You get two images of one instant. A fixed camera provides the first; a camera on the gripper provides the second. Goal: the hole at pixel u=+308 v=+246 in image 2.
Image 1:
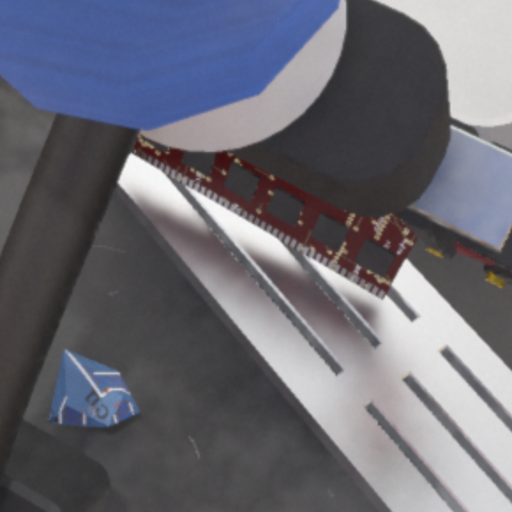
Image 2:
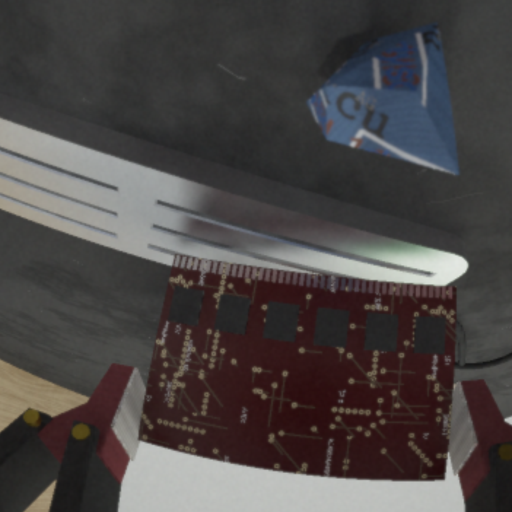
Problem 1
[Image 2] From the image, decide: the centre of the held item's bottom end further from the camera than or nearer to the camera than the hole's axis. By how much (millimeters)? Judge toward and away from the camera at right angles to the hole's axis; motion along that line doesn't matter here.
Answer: further, 9 mm

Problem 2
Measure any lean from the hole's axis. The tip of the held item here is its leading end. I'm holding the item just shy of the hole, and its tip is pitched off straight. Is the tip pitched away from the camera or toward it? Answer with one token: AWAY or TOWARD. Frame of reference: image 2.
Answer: TOWARD

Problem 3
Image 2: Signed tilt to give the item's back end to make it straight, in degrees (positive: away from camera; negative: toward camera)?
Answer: -9.2°

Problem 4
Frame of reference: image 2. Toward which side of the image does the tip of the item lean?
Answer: Right

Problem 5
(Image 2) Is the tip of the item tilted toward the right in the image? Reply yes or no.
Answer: yes

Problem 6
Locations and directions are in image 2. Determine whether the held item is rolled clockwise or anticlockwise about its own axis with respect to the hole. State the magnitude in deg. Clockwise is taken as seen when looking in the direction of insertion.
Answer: anticlockwise, 22.4 degrees

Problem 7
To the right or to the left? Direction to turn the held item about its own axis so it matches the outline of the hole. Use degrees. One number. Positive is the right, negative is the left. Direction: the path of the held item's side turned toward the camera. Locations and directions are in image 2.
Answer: 22.4
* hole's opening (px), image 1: (241, 256)
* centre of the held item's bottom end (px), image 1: (252, 222)
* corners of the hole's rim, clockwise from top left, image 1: (151, 157), (158, 153), (341, 365), (334, 370)
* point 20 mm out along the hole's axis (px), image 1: (248, 221)
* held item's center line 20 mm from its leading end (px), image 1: (268, 180)
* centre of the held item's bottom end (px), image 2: (314, 274)
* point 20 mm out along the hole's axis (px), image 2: (303, 313)
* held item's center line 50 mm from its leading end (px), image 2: (291, 445)
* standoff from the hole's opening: 5 mm
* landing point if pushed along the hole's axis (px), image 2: (315, 260)
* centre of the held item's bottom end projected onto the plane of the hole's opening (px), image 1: (250, 230)
